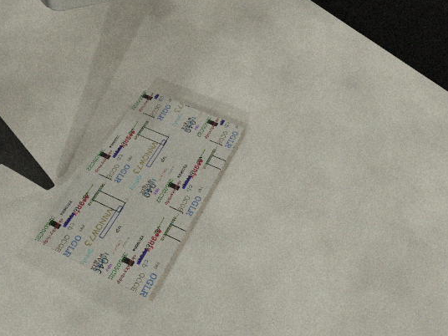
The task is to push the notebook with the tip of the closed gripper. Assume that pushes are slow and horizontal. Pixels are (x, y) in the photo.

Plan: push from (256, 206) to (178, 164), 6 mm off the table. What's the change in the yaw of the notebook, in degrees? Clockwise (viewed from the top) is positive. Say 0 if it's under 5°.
-18
